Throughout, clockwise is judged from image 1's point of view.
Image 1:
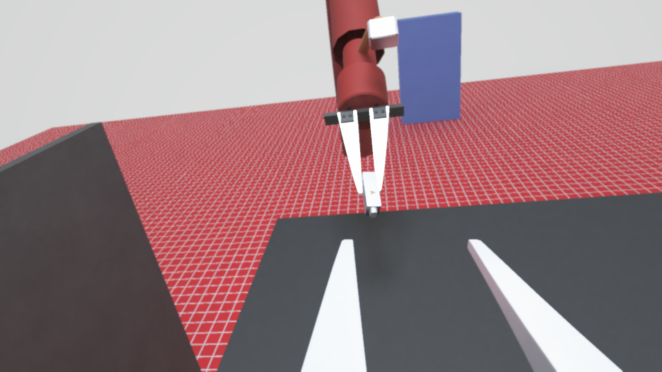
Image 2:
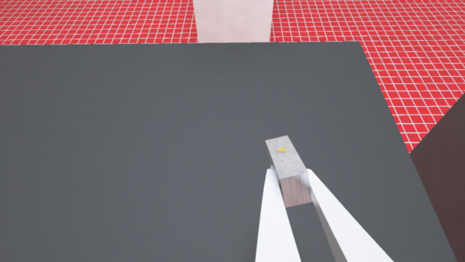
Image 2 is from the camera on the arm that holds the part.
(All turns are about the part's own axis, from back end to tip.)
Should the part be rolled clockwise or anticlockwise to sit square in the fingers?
Anticlockwise
